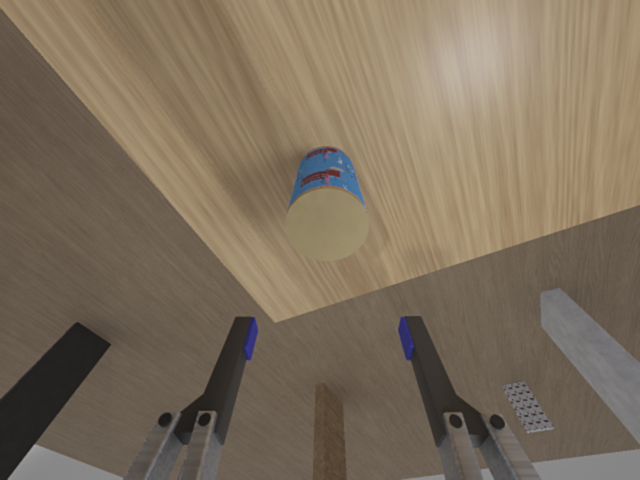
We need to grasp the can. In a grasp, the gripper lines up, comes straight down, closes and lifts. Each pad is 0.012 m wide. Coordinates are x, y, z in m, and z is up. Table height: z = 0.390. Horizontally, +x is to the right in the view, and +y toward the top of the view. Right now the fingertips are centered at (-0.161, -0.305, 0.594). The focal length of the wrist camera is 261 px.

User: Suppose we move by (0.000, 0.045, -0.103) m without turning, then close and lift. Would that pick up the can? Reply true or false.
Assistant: false

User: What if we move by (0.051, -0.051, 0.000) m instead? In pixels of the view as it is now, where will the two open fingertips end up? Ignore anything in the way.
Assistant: (344, 375) and (464, 375)

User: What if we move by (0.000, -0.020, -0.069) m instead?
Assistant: (278, 270) and (374, 270)

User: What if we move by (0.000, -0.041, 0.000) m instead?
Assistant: (265, 365) and (388, 365)

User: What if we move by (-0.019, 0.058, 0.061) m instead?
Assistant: (88, 371) and (419, 372)
